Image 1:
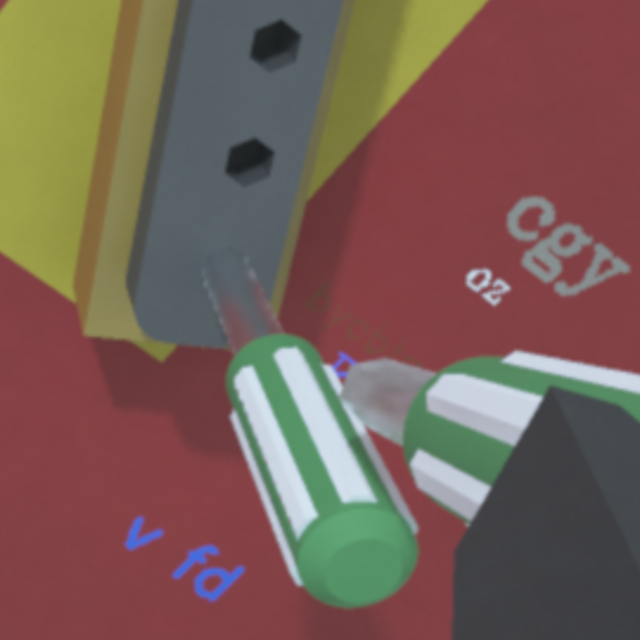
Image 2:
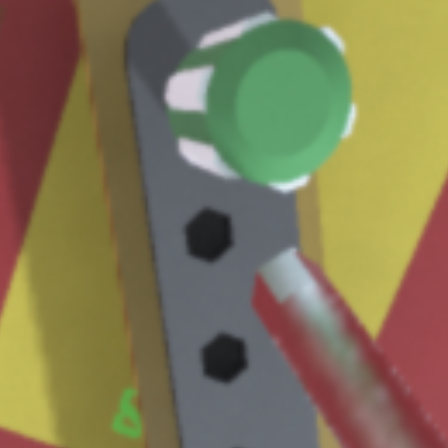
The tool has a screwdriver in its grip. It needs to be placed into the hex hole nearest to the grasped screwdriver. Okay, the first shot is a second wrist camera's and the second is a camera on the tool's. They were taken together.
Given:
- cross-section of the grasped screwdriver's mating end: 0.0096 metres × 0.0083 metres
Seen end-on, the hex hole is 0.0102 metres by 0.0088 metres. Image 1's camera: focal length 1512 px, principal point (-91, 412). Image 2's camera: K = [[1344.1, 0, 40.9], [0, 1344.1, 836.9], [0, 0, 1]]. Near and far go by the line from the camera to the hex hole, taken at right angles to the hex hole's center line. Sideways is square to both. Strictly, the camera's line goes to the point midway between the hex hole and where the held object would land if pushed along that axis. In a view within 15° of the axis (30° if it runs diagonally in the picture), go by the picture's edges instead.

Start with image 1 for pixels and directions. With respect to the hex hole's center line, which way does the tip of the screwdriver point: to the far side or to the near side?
Far side
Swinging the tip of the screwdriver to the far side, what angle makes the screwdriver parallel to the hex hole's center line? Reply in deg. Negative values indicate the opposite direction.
-22.7
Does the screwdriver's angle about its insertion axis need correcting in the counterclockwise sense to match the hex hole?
Yes.
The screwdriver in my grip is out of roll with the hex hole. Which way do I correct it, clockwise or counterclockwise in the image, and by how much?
Counterclockwise, by 11.1°.
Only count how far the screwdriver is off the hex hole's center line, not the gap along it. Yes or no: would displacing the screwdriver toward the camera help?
Yes
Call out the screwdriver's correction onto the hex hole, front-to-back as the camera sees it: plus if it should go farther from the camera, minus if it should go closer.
-1 mm
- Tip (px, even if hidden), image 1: (372, 390)
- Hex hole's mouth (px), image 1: (249, 162)
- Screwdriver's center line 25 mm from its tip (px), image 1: (413, 407)
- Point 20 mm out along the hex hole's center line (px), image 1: (271, 199)
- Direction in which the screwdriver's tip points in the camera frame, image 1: [0.10, -0.10, 0.99]
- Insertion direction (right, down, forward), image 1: [0.00, -0.48, 0.88]
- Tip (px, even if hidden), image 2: (283, 282)
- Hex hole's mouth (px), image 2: (209, 235)
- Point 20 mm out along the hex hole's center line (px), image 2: (221, 245)
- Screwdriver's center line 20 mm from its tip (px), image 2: (337, 362)
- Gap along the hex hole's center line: 90 mm
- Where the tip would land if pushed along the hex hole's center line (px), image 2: (208, 225)
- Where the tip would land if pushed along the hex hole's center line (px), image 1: (247, 171)
